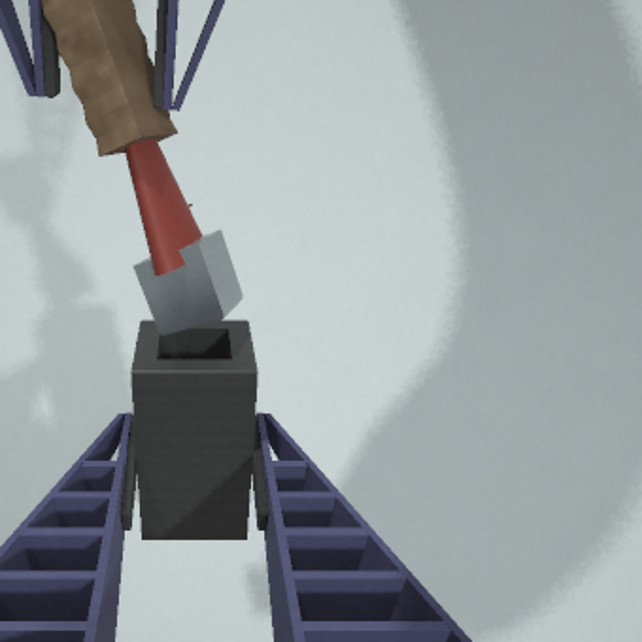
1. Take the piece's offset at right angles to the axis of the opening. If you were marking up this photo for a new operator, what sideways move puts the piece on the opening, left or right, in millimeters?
Left, 1.9 mm

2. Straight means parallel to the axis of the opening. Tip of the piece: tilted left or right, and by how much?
Right by 20.3°

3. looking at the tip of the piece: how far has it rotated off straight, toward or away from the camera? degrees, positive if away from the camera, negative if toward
-12.0°

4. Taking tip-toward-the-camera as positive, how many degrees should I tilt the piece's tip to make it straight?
-12.0 degrees
